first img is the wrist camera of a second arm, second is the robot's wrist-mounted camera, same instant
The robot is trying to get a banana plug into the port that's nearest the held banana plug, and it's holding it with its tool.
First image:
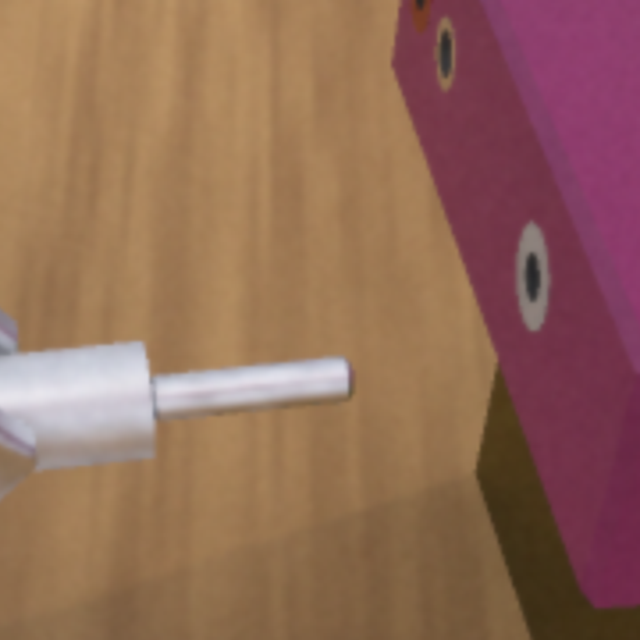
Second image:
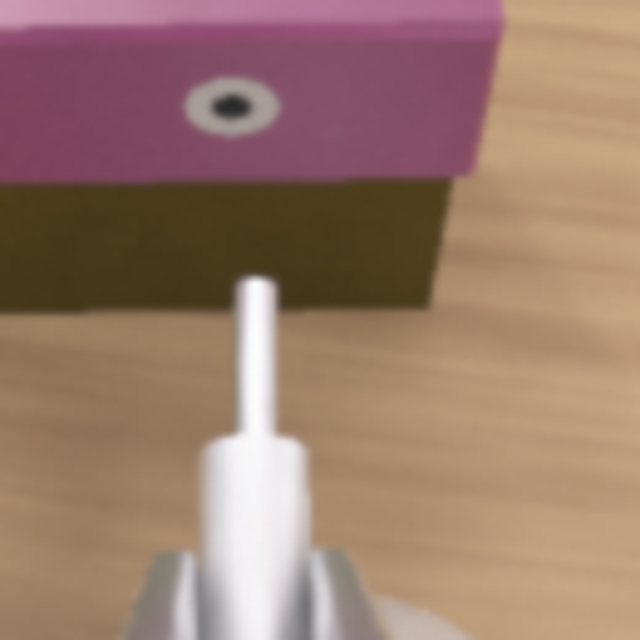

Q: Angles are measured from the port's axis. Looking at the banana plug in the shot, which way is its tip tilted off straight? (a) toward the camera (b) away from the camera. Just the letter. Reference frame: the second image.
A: a
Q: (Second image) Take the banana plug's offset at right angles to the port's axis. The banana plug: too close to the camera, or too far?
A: Too far
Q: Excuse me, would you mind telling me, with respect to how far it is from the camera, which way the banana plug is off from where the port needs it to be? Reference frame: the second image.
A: Too far from the camera
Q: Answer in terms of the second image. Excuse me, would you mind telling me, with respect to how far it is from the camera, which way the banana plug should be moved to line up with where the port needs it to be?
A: Nearer the camera
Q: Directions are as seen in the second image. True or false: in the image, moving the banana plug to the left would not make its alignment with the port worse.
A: True
